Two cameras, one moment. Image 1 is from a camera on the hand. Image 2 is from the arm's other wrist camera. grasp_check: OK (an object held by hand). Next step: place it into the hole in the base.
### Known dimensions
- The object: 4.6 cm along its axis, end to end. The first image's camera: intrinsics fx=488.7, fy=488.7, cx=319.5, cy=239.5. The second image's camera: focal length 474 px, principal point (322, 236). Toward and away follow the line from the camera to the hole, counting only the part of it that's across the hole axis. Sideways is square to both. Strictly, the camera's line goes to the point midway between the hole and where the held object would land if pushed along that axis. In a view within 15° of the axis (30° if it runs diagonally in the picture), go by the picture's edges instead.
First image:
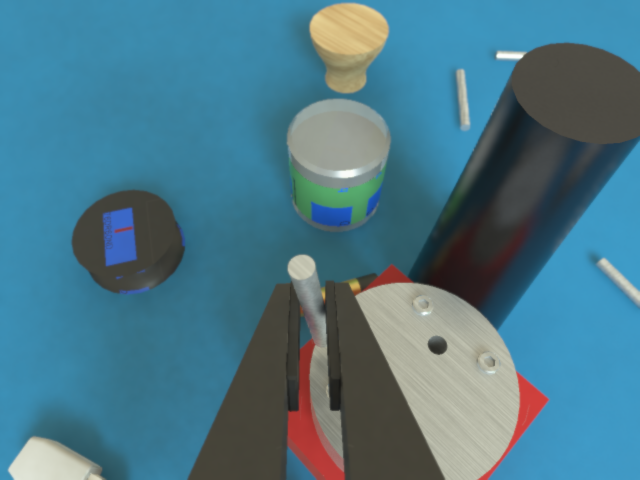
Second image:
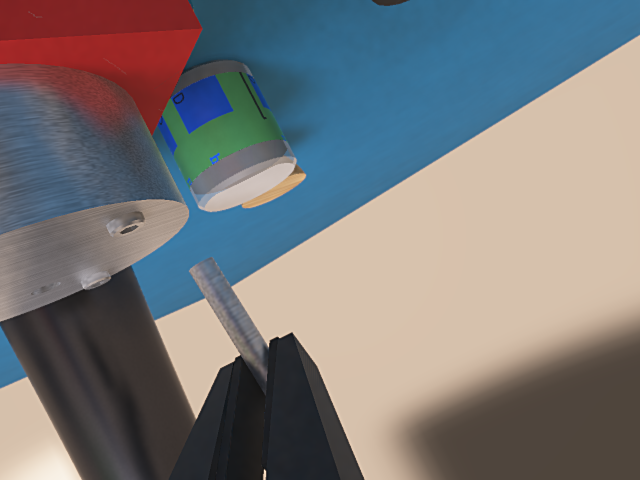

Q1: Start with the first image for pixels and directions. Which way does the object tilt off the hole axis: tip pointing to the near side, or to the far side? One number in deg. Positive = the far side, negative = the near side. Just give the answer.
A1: 3
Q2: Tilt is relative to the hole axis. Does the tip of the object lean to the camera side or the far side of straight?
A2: It leans to the far side, by 3°.
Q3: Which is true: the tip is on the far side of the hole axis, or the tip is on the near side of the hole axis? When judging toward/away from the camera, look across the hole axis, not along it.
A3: Near side
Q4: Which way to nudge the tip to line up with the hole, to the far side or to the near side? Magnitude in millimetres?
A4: 15.4 mm to the far side
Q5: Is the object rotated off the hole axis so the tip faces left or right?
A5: Right
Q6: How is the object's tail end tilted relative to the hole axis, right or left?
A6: Left
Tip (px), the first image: (322, 338)
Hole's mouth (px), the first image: (437, 345)
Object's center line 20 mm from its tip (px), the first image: (315, 312)
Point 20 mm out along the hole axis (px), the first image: (453, 321)
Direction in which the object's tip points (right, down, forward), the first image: [0.10, 0.48, 0.87]
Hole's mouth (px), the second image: (46, 288)
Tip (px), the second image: (201, 264)
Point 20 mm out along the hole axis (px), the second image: (85, 371)
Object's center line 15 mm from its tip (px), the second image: (240, 327)
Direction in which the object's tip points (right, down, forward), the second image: [-0.55, -0.83, 0.11]
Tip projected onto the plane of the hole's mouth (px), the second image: (175, 212)
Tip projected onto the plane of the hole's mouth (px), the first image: (322, 351)
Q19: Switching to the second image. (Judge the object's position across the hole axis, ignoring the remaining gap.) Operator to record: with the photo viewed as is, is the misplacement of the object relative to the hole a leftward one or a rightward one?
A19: Rightward
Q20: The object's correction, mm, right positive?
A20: -29.0 mm
